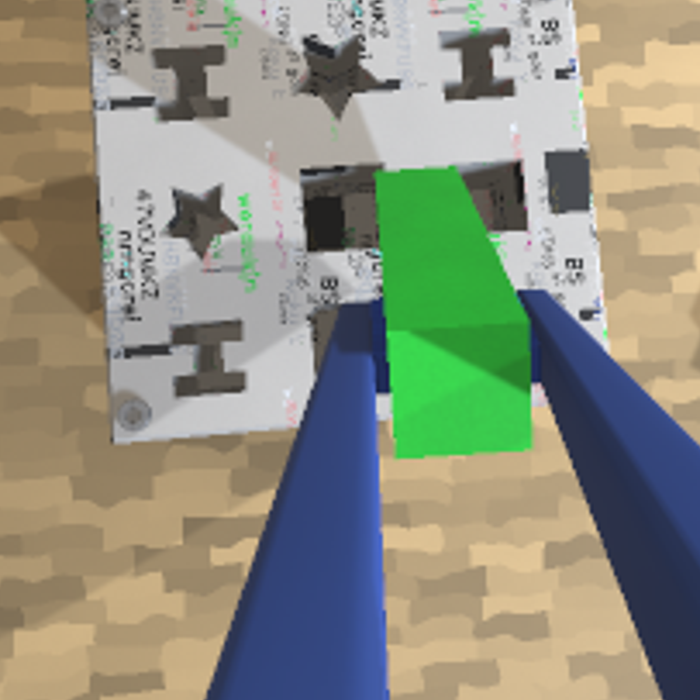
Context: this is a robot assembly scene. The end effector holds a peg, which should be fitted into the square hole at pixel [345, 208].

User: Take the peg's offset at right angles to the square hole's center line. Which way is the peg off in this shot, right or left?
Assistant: It's off to the right.
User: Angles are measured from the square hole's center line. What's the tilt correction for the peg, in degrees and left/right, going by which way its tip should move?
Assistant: 2° left
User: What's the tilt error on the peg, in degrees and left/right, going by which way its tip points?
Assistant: 2° right
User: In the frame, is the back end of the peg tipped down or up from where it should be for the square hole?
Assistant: down
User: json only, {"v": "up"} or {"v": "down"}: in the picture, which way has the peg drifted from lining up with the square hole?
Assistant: {"v": "down"}
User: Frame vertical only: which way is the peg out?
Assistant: Toward the bottom
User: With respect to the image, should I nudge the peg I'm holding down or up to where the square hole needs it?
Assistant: up
